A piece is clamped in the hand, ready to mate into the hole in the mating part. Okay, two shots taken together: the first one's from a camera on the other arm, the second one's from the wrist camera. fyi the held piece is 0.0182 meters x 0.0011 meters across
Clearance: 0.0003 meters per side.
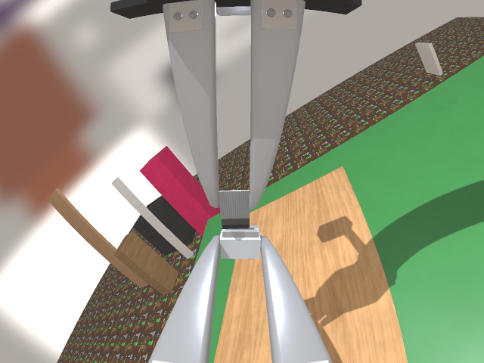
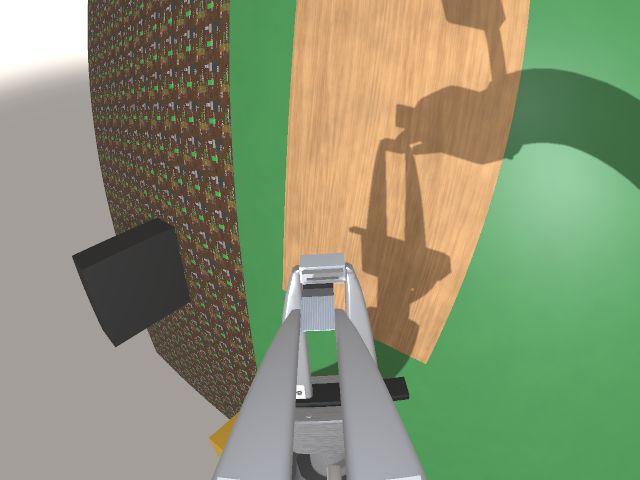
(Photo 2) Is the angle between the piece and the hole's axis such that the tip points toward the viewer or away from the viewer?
toward
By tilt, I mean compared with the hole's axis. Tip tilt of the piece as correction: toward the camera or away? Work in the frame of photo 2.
As correction, the tip should be tilted 15° away from the camera.
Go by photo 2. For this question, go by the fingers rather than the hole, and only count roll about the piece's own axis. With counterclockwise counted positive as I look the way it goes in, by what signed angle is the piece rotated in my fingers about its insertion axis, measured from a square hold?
4°
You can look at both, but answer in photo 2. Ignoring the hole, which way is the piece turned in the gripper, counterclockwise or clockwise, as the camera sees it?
It's turned counterclockwise in the gripper.
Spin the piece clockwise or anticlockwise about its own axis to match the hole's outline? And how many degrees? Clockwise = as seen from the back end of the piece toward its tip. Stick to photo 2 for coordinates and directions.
1° clockwise
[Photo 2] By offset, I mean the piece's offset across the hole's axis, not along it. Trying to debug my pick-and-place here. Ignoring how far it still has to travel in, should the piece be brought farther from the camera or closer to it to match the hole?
Closer
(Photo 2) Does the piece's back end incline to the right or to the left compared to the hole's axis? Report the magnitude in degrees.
1° left
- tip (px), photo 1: [235, 228]
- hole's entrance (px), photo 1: [240, 228]
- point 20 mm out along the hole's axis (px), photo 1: [240, 203]
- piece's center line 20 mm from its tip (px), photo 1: [234, 207]
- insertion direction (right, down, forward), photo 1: [0.00, 0.92, 0.39]
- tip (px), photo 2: [318, 284]
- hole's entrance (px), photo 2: [322, 278]
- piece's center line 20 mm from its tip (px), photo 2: [317, 310]
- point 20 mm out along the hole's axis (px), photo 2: [323, 297]
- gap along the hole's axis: 2 mm
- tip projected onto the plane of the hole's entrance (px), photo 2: [317, 282]
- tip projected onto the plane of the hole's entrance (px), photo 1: [235, 230]
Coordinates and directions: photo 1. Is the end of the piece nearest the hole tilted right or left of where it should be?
right
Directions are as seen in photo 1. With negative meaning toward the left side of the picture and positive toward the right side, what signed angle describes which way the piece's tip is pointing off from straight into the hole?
+2°
